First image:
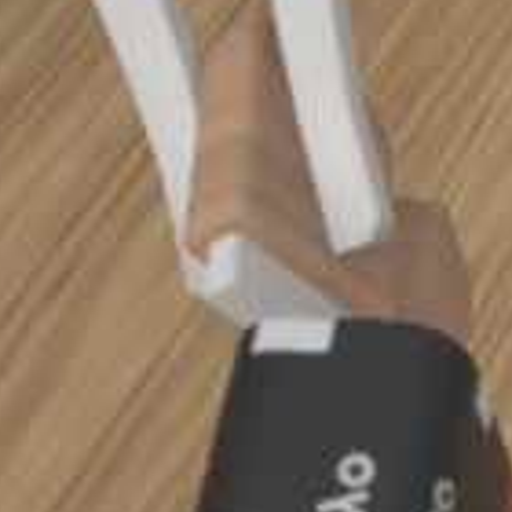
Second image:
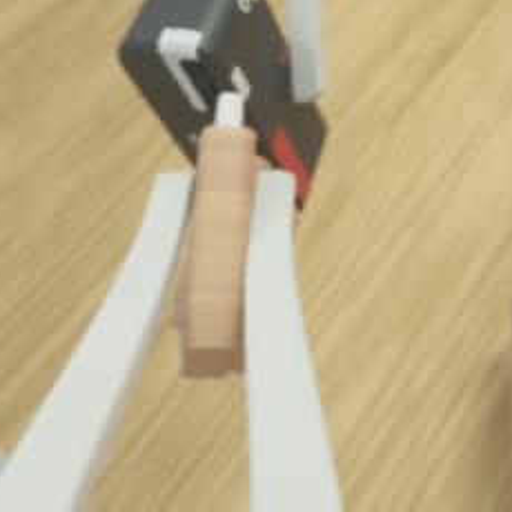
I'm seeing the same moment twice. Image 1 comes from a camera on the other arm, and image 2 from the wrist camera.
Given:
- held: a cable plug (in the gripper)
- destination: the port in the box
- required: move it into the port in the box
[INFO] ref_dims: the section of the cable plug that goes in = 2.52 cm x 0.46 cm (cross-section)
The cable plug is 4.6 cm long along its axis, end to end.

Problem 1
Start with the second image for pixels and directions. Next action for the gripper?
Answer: Swing the cable plug's rear end 17 degrees to the left, pivoting on its tip. Turn it 28 degrees anticlockwise, as seen from its rear end. Shift the cable plug 4.7 mm to the left and 1.7 mm away from the viewer. Then guide it straight in.
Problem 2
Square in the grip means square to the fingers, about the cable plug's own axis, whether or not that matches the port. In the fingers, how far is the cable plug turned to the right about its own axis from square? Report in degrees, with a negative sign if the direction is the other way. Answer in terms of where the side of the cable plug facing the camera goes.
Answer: +11
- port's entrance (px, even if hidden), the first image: [321, 377]
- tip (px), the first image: [292, 342]
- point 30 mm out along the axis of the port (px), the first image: [370, 158]
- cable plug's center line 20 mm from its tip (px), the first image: [297, 216]
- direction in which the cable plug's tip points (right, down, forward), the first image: [0.11, 0.71, -0.70]
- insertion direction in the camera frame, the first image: [-0.11, 0.83, -0.55]
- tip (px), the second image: [226, 121]
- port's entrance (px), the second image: [212, 98]
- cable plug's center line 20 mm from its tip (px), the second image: [219, 216]
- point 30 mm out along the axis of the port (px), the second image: [155, 228]
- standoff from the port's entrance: 4.7 mm
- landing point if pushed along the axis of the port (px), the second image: [234, 102]
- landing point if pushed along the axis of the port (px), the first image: [283, 380]
